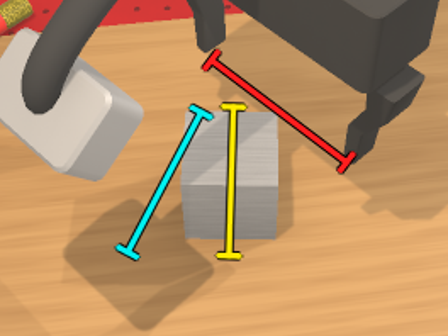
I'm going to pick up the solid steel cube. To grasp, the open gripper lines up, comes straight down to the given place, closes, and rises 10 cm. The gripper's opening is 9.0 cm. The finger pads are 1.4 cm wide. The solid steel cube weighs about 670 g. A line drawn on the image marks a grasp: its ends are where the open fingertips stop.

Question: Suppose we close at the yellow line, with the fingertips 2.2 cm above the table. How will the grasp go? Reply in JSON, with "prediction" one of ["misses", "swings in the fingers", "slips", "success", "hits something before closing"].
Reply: {"prediction": "success"}
